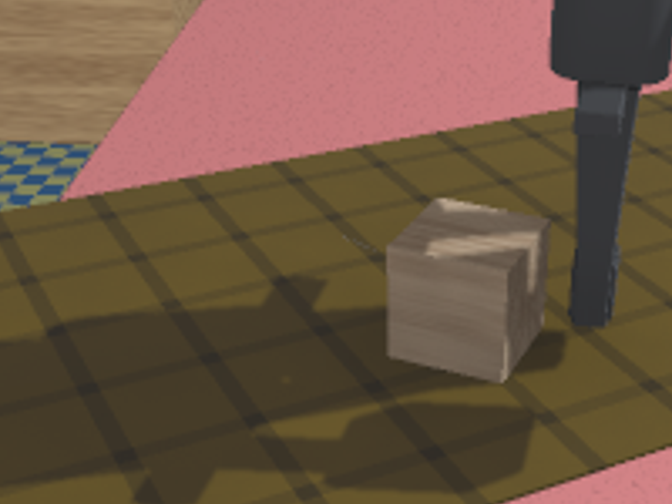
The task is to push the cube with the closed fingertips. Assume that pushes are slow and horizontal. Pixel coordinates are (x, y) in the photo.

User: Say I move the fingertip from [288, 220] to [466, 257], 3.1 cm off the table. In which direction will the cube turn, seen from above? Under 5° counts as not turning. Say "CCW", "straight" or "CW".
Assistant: CCW
